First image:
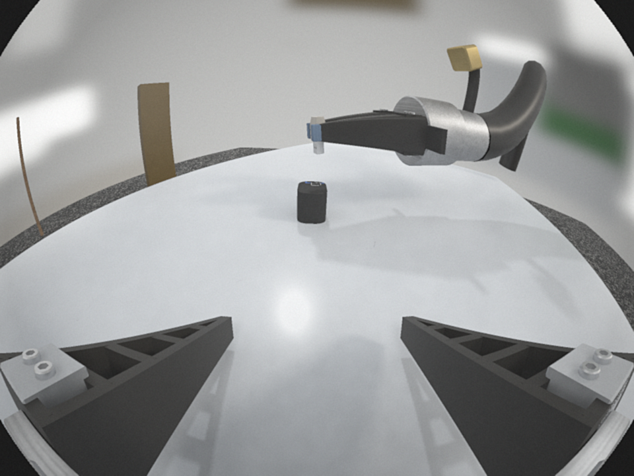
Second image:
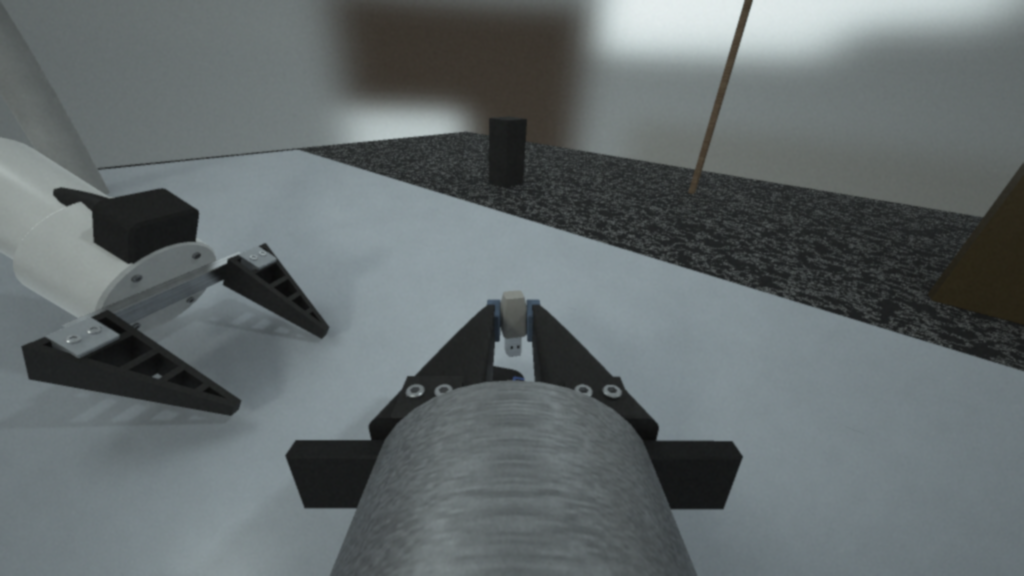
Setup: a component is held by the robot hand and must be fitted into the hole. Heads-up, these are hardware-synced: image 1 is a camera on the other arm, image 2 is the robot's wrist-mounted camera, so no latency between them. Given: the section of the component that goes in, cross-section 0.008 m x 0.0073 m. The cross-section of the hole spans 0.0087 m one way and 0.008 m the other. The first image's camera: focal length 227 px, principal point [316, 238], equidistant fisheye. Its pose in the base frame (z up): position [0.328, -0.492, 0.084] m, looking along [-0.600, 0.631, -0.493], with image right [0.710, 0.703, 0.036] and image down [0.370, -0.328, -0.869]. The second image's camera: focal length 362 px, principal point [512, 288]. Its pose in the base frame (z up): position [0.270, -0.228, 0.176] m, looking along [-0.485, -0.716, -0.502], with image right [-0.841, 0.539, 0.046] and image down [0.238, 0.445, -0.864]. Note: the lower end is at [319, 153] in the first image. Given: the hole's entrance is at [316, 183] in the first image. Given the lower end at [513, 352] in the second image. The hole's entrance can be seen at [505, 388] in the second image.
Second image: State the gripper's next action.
Tilt the component's top 3 degrees right and 5 degrees towards the camera, pivoting on its lower end. Turn it 23 degrees clockwise, as seen from its top. Shift the component 3 mm left and 2 mm away from the camera. Then guide it straight in.
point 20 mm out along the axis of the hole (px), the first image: [316, 162]
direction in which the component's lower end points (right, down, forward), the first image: [0.05, 0.83, 0.55]
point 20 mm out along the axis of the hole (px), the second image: [507, 360]
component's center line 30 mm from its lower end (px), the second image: [513, 300]
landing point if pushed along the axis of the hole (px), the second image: [511, 391]
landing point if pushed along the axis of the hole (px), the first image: [317, 183]
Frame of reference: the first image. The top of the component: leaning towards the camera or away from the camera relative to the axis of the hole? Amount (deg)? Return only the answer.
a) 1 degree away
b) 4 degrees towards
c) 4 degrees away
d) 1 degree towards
b
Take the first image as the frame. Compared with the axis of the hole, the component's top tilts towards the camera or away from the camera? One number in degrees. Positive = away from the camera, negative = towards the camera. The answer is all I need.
-4
